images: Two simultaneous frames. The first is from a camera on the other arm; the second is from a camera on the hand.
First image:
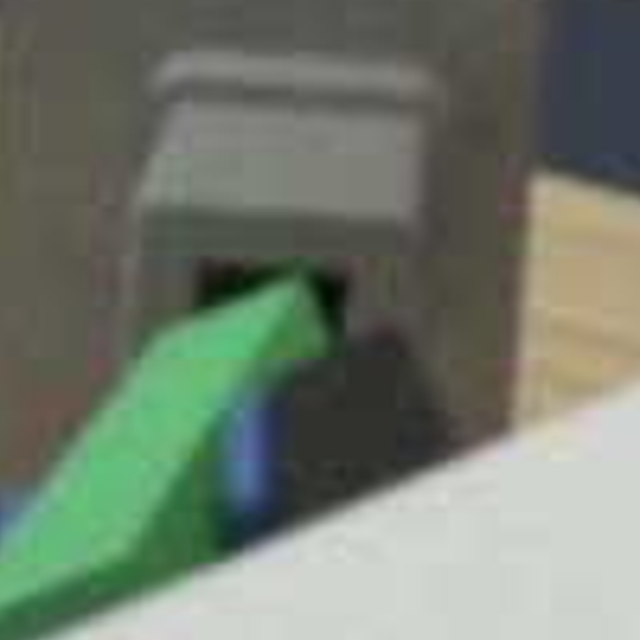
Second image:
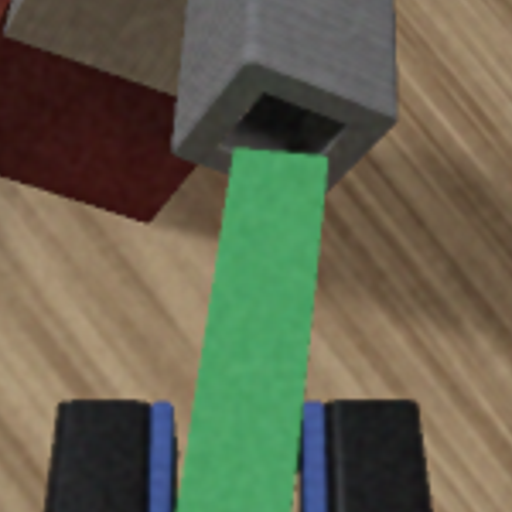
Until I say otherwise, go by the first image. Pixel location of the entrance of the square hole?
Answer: (269, 345)
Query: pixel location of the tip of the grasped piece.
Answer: (263, 373)
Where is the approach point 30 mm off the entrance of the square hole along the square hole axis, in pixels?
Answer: (239, 487)
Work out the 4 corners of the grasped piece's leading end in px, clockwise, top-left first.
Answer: (173, 336), (298, 285), (353, 409), (228, 460)
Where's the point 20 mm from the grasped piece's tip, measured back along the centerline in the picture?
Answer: (213, 454)
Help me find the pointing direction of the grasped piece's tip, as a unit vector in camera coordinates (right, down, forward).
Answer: [0.02, -0.13, 0.99]
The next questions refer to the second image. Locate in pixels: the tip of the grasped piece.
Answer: (280, 179)
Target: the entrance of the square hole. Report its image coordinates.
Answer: (282, 137)
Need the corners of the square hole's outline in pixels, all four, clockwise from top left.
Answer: (263, 94), (347, 127), (300, 176), (219, 147)
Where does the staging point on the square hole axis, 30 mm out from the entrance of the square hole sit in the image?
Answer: (272, 373)
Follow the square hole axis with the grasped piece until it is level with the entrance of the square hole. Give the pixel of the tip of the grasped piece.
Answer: (281, 137)
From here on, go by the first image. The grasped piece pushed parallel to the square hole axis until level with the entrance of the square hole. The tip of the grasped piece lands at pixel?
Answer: (268, 348)
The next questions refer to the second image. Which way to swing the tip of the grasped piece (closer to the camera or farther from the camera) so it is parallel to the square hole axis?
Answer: closer
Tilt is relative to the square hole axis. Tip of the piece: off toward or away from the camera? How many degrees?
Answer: Away, 4°
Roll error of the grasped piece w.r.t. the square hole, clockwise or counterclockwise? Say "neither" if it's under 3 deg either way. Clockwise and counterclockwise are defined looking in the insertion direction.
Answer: counterclockwise
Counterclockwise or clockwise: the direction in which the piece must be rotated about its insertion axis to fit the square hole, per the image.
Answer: clockwise
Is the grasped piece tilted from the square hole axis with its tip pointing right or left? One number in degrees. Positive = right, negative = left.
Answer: 4
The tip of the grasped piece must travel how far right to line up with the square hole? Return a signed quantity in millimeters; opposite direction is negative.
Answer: 0
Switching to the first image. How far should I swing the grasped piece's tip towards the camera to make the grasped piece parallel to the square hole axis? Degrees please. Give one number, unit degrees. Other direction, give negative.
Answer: 1
